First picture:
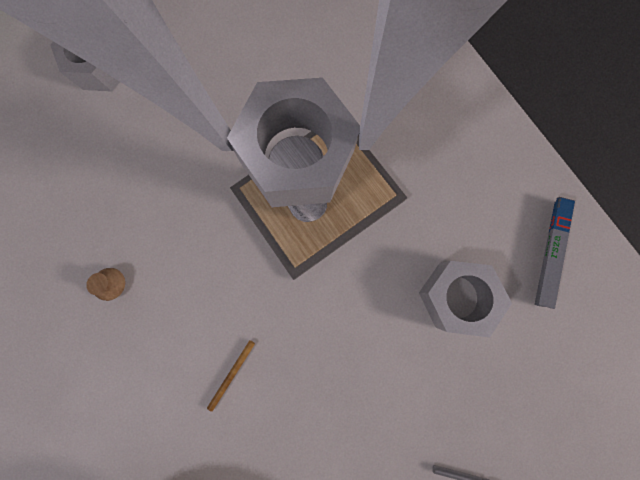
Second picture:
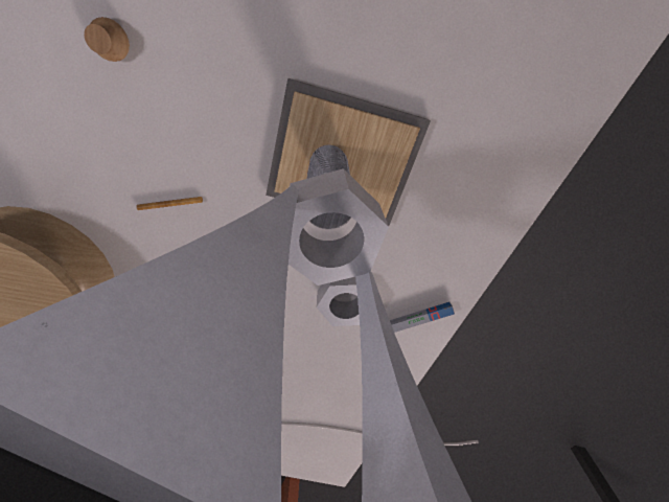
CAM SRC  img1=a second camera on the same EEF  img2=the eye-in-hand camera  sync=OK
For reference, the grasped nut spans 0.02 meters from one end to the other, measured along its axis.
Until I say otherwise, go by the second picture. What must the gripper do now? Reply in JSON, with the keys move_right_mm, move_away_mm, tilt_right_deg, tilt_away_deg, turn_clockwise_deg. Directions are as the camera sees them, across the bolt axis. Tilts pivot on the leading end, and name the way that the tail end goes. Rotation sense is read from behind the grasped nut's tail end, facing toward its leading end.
{"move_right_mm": -0.1, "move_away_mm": -1.6, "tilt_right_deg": -3, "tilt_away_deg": -3, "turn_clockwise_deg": 0}
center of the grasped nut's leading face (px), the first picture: [296, 157]
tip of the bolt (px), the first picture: [295, 161]
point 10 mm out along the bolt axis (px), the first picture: [292, 151]
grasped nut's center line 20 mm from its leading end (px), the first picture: [294, 133]
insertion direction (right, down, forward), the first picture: [0.06, 0.16, 0.99]
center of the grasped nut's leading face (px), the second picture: [328, 216]
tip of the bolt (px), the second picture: [328, 207]
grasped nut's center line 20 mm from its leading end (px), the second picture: [331, 241]
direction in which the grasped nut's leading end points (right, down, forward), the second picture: [-0.05, -0.54, 0.84]
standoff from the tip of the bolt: 6 mm
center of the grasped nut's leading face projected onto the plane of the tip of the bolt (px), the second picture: [328, 210]
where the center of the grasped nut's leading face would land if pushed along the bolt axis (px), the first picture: [298, 163]
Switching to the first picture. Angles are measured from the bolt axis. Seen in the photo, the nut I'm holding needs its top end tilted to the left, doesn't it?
Yes
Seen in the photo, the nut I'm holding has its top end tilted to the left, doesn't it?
No
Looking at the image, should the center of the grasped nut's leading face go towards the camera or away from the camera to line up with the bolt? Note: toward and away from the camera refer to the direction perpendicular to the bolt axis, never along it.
away
